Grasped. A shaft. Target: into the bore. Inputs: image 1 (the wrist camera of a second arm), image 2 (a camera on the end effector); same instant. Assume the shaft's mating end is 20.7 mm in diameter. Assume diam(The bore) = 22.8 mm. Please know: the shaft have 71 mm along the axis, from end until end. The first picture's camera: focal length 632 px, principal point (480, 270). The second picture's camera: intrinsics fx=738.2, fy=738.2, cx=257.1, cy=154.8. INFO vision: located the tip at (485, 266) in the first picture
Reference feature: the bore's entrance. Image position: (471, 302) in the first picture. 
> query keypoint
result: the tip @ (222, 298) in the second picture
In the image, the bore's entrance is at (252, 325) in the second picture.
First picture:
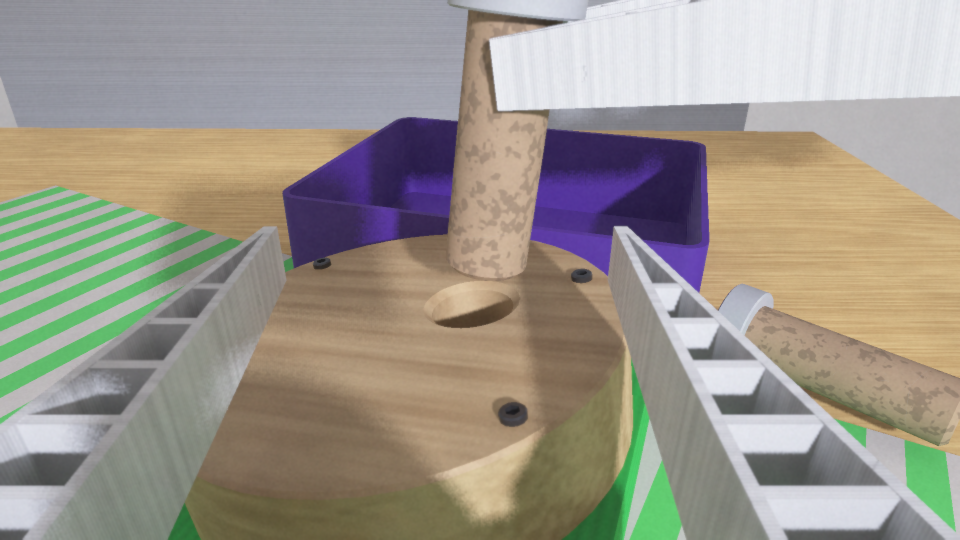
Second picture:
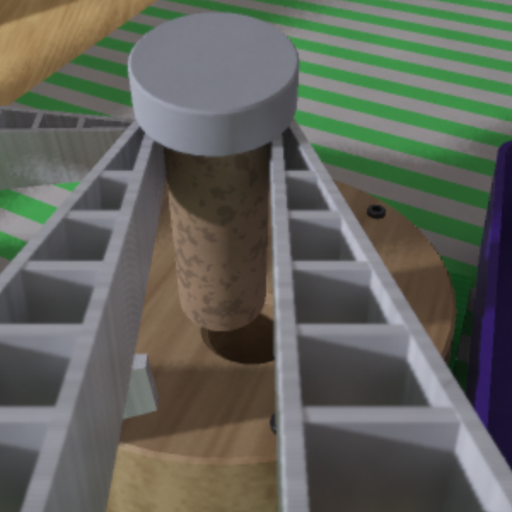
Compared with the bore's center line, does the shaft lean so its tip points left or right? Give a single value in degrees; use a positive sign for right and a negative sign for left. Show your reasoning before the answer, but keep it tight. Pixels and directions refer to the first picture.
Tip at (485, 266)
50 mm back along its center line: (509, 63)
If it were straight, that would be at (456, 64)
The difference has a component of 52.5 px right
At about 4.48 px/mm, that's 52.5 / 4.48 = 11.7 mm
Its rear end leans asin(11.7 / 50) = 14° that way, so its tip points left
=> -14
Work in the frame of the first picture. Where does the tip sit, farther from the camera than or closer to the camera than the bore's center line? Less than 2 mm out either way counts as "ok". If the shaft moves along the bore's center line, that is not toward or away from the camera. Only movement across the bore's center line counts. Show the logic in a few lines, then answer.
The first picture: tip at (485, 266), bore at (471, 302)
The second picture: tip at (222, 298), bore at (252, 325)
Let g be the gap along the axis, d the offset away from the first picture's camera, and s the offset to the right in the first picture
s ≈ 5.0 mm
In the first picture it looks 8.7 mm out along the axis: 0.88 g + 0.47 d - 0.01 s = 8.7
In the second picture it looks -7.1 mm across the axis (right is positive): 1.0 d + 0.06 s = -7.1
Solving: g = 13.9 mm, d = -7.4 mm
=> closer
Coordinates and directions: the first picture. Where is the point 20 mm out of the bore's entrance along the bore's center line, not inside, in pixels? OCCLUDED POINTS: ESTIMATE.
(461, 236)
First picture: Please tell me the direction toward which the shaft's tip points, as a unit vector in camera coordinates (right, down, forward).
[-0.11, 0.90, 0.41]
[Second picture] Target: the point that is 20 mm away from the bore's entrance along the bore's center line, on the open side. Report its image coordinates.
(252, 263)
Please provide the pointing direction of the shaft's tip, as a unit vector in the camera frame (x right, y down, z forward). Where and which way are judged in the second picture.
[-0.01, 0.73, 0.68]
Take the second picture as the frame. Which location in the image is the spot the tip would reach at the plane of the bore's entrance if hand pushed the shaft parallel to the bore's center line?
(224, 341)
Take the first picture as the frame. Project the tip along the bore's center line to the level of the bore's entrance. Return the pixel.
(491, 313)
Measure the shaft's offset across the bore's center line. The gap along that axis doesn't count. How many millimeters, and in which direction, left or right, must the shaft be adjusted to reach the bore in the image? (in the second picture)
7.2 mm, right
